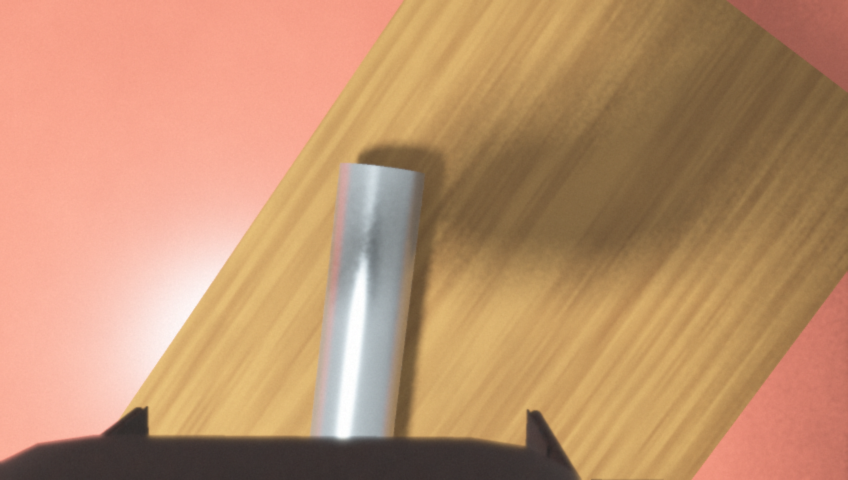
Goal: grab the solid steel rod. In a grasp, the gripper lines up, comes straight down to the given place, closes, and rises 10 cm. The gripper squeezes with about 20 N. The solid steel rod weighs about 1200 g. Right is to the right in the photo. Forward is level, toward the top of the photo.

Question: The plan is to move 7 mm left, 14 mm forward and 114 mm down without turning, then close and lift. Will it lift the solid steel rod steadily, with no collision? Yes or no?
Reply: Yes

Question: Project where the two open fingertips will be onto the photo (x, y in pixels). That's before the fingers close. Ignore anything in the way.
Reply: (247, 301) and (462, 304)
